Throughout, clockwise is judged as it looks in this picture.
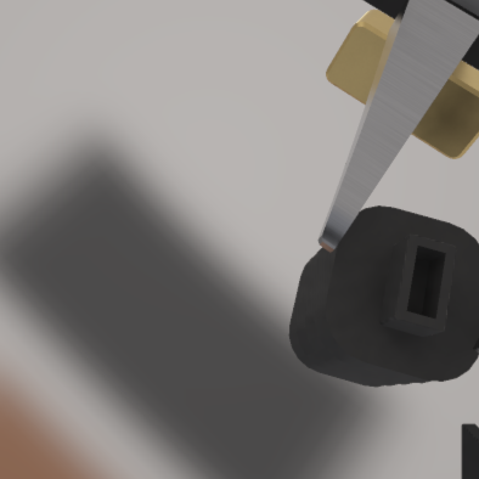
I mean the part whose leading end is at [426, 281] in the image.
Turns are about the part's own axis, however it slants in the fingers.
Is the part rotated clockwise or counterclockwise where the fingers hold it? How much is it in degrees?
20° counterclockwise
